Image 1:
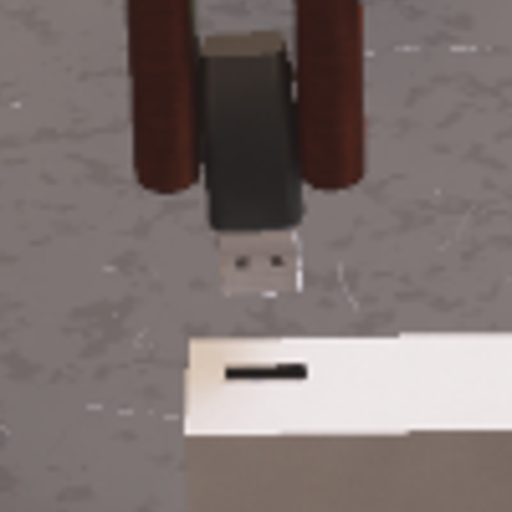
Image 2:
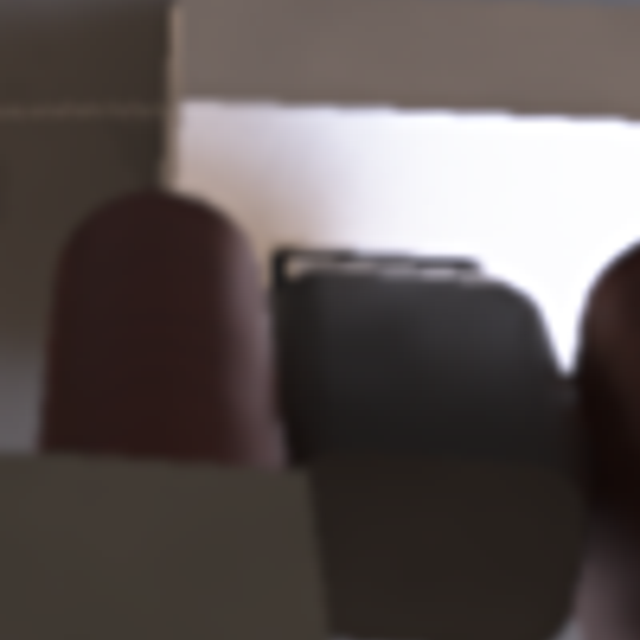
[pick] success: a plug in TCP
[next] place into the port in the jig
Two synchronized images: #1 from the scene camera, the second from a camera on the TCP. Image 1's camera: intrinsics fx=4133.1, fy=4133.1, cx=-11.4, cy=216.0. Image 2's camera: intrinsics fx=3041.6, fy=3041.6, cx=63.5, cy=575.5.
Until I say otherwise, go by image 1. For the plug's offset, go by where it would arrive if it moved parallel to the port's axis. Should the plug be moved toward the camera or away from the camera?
toward the camera
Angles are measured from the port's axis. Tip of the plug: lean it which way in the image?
Left
